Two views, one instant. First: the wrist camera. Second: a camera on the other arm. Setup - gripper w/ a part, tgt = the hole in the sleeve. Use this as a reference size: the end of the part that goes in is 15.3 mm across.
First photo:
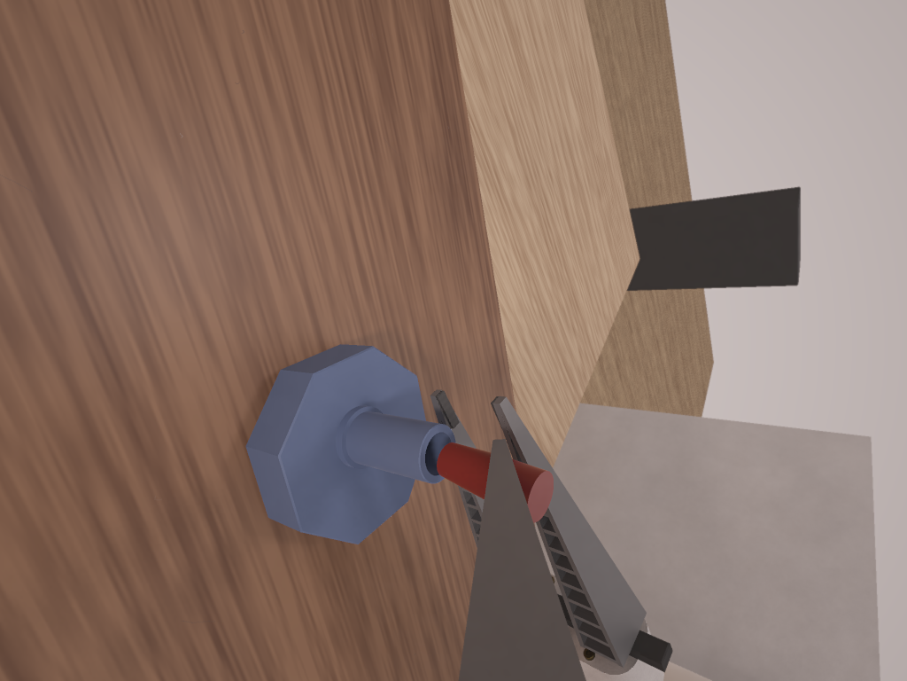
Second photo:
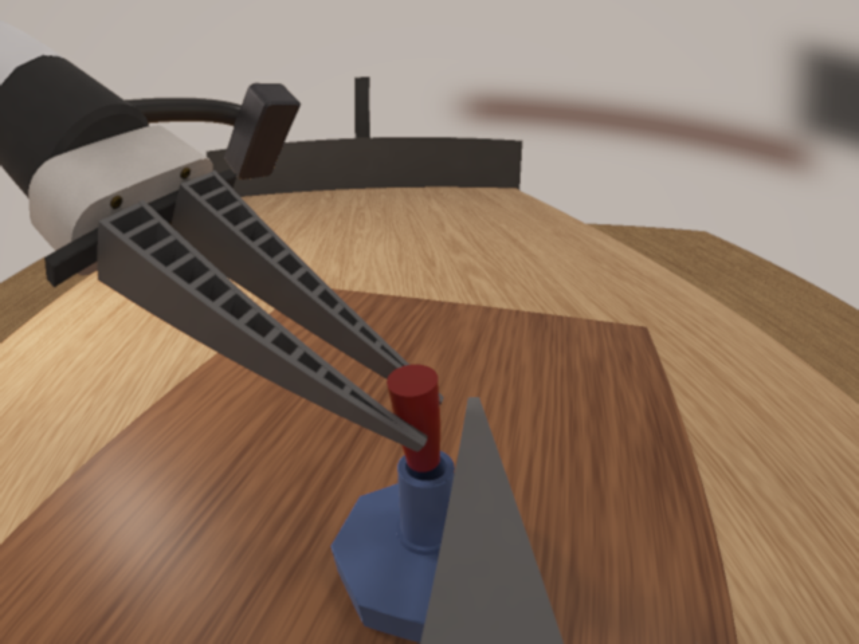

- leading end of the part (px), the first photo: (448, 459)
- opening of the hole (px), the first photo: (439, 453)
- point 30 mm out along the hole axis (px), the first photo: (510, 469)
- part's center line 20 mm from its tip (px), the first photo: (494, 477)
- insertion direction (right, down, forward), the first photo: [-0.80, -0.03, 0.61]
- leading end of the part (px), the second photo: (423, 458)
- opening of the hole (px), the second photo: (426, 466)
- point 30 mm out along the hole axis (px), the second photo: (426, 403)
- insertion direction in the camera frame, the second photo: [-0.02, 0.90, 0.44]
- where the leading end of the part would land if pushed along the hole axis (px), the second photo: (423, 467)
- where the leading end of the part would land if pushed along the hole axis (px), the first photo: (438, 457)
